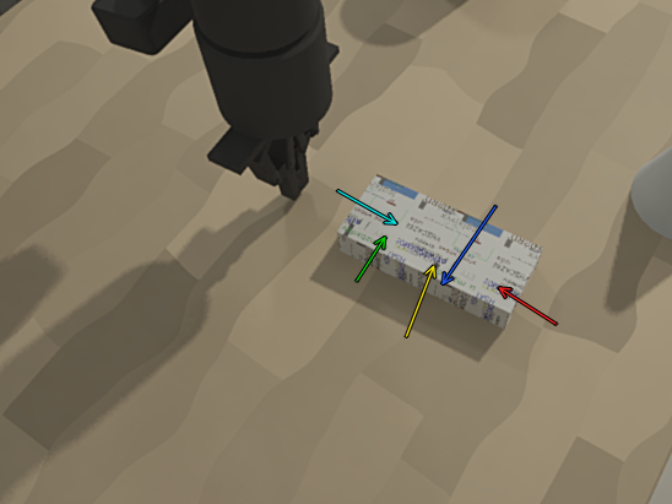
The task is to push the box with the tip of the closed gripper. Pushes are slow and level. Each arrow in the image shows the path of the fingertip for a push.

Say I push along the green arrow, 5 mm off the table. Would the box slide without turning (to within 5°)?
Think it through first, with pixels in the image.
The push goes from (356, 280) to (384, 237).
In the image, it goes mostly up.
The center of mass is at (438, 249). Projected to the push's height, it's at (438, 255).
The push's line passes left of the center of mass.
Pushing up, left of the center of mass, turns it clockwise.
Answer: No.
